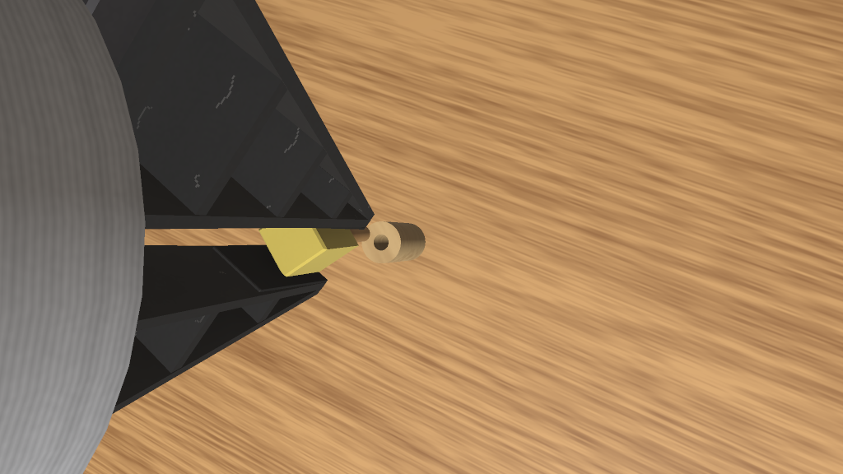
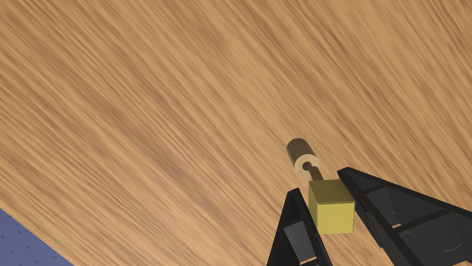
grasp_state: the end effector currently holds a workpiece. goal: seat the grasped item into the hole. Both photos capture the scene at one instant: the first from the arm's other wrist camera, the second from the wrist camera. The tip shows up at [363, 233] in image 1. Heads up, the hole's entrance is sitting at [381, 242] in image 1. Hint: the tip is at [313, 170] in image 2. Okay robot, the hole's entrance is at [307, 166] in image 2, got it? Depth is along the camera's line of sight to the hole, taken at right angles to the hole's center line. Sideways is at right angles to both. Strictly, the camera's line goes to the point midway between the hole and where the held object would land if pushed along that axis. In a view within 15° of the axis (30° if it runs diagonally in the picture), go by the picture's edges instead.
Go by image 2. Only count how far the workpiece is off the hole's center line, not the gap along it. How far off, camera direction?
2.1 mm too close to the camera.

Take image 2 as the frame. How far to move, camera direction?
2.1 mm away from the camera.

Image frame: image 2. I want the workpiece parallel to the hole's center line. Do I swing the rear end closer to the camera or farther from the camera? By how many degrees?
0 degrees

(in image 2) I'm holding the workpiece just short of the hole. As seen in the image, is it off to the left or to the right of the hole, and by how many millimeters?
To the right, 1.6 mm

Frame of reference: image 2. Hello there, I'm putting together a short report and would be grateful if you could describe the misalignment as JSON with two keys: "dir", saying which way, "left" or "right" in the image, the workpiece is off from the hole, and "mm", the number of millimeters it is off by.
{"dir": "right", "mm": 1.6}

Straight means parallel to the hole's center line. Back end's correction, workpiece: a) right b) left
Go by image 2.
a
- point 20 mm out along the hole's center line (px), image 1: [350, 243]
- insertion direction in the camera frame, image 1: [0.31, 0.00, 0.95]
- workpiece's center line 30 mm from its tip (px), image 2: [331, 208]
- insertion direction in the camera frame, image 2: [-0.02, -0.31, 0.95]
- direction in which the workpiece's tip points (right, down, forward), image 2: [0.01, -0.34, 0.94]
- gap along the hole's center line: 10.0 mm
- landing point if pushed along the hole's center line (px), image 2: [308, 160]
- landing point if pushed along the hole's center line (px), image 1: [378, 233]
